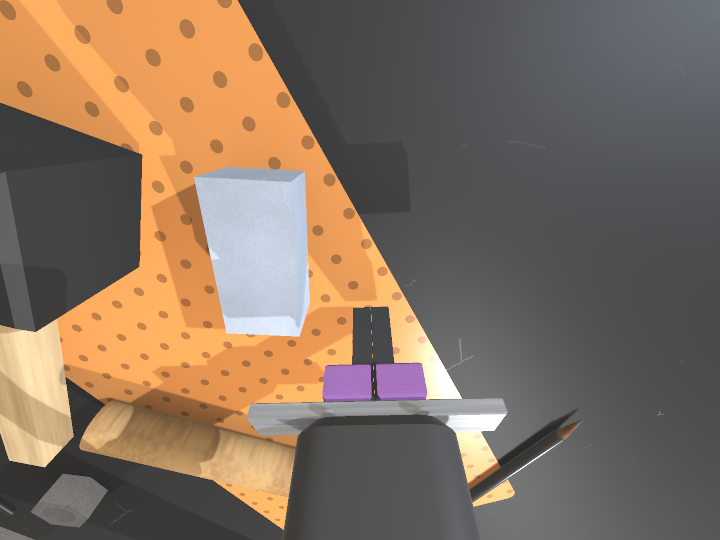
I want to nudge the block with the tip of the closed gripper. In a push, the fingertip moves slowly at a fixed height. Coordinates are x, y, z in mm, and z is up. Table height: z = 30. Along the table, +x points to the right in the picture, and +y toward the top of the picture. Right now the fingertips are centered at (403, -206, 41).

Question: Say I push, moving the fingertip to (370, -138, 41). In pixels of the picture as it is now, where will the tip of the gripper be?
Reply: (294, 186)

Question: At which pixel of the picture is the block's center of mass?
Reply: (264, 254)

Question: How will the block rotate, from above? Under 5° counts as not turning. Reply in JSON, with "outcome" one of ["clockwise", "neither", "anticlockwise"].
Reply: {"outcome": "anticlockwise"}
